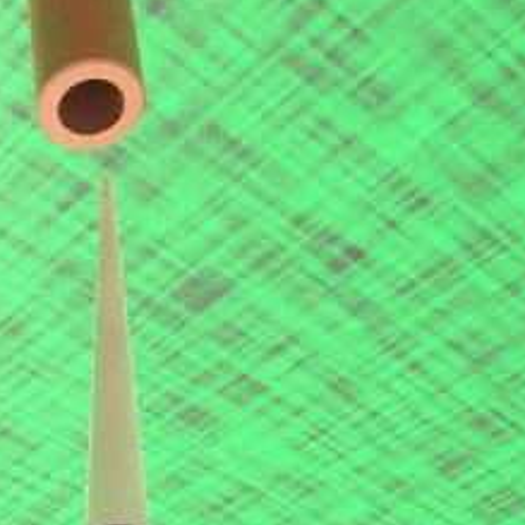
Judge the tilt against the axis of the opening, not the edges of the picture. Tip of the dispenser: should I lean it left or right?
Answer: Left.

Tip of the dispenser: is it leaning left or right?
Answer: Right.

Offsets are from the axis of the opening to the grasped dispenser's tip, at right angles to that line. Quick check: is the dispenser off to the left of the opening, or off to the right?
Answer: It's off to the right.

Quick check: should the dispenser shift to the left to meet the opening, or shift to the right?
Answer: It should shift to the left.

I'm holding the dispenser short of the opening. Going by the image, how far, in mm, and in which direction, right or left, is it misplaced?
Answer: 1 mm, right

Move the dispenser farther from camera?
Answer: Yes

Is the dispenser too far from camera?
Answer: No

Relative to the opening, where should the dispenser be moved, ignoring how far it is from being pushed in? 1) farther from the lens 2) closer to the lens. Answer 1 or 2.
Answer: 1
